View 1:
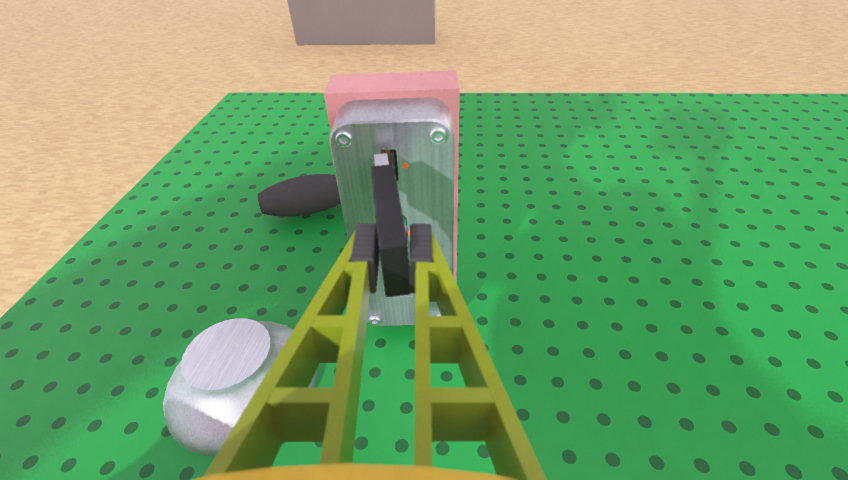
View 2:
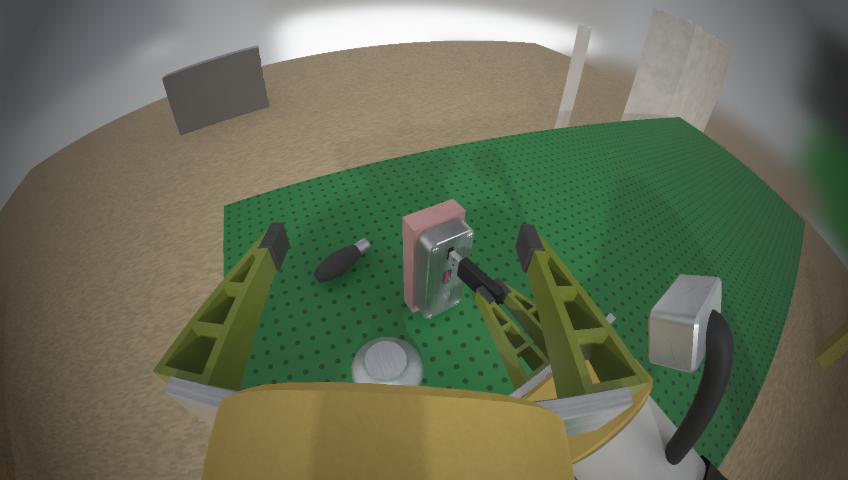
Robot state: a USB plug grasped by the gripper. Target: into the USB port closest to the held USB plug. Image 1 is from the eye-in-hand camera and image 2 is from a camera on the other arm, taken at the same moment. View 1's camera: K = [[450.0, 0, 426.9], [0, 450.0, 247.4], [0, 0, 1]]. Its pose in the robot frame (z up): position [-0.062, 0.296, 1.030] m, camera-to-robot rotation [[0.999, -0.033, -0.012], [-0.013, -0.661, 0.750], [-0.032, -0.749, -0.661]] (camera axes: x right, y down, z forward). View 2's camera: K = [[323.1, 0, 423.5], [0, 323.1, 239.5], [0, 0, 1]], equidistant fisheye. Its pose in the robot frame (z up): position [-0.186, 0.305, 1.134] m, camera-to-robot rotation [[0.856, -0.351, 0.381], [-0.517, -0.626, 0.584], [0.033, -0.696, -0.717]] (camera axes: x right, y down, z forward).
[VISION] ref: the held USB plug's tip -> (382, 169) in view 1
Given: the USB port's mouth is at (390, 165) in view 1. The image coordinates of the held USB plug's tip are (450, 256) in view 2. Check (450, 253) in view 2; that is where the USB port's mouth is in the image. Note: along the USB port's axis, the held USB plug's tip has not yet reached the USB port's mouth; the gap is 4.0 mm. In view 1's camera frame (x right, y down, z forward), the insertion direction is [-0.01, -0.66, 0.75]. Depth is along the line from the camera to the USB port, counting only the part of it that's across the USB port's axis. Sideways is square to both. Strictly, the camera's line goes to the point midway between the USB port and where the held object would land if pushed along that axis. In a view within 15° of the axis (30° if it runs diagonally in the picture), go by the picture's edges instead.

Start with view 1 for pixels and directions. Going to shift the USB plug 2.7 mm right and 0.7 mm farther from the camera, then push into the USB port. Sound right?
No. Swing the USB plug's rear end 7.6 degrees left, pivoting on its tip. Then make that move, and slide it straight in.
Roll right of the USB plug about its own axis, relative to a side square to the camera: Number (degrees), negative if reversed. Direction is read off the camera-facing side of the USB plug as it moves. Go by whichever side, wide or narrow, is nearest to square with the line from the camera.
+1.3
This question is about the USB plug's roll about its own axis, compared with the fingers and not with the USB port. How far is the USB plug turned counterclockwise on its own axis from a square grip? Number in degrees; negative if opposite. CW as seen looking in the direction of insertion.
+2.8
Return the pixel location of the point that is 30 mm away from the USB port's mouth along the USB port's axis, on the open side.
(385, 217)
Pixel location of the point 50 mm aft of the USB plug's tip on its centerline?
(395, 270)
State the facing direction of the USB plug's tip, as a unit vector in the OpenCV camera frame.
[-0.15, -0.66, 0.74]
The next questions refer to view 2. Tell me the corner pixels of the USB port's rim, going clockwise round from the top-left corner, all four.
(448, 248), (453, 246), (452, 257), (446, 259)
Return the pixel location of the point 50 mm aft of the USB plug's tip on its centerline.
(497, 299)
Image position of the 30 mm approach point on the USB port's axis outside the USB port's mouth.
(473, 279)
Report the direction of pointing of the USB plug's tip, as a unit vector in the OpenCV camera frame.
[-0.63, -0.58, 0.52]
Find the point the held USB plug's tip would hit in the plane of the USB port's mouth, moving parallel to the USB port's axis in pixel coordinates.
(447, 253)
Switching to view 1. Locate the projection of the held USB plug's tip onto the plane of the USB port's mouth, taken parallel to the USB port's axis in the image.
(382, 162)
